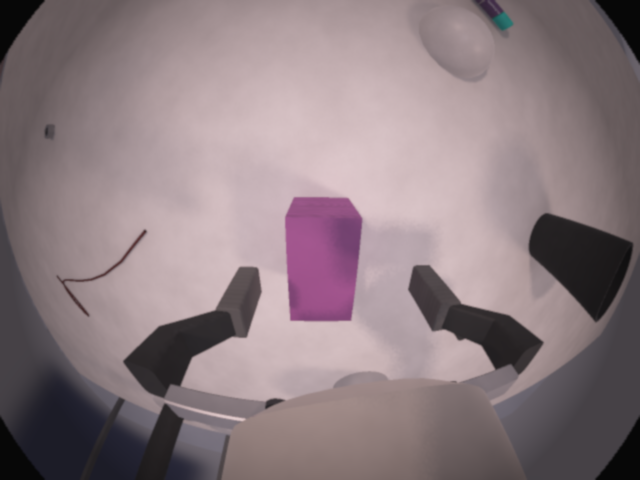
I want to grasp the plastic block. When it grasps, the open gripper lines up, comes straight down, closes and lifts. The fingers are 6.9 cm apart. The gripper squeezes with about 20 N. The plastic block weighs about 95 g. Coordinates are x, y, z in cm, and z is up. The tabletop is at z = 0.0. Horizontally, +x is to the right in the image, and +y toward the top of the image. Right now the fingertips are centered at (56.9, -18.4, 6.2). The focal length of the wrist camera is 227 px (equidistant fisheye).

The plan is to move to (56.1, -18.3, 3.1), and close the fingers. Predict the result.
It's held firmly, and lifts cleanly.

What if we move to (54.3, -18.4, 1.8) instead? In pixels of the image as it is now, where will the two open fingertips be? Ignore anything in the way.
(235, 242) and (343, 242)

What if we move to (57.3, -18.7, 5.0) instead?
(273, 273) and (408, 271)

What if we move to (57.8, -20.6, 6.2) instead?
(282, 317) and (415, 312)

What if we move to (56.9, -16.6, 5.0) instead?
(261, 233) and (406, 233)

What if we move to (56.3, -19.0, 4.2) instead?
(258, 270) and (385, 269)

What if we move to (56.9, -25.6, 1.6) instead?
(284, 326) and (371, 324)

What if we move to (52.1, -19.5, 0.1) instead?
(218, 248) and (310, 248)

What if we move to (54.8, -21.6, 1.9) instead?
(249, 285) and (349, 286)
